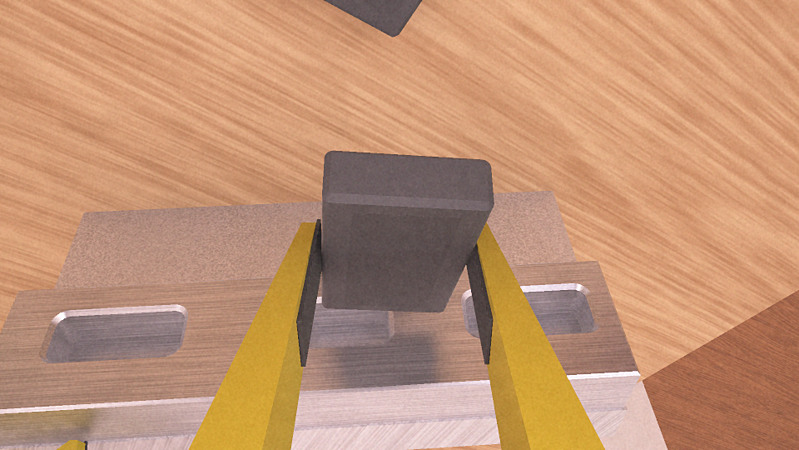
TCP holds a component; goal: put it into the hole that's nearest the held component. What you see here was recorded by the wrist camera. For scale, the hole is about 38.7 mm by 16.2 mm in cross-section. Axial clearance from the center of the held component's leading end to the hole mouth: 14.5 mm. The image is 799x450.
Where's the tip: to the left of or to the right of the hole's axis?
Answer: right

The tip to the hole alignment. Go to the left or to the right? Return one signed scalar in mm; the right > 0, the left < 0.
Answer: -17.8

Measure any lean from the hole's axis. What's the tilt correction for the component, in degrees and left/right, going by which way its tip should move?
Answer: 4.4° right

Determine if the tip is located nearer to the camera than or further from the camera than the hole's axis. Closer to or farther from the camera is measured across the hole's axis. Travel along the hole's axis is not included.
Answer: nearer

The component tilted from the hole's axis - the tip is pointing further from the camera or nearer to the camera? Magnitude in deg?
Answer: further, 16.2°

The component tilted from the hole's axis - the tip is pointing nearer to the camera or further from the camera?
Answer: further

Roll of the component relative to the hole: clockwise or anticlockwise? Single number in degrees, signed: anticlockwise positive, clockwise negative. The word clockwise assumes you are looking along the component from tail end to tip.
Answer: -2.8

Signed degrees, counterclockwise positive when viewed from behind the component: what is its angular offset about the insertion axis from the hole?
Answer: -2.8
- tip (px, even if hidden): [383, 291]
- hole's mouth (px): [325, 321]
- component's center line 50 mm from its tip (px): [403, 205]
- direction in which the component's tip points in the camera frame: [-0.11, 0.47, 0.87]
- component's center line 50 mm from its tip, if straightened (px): [379, 158]
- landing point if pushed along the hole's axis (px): [384, 321]
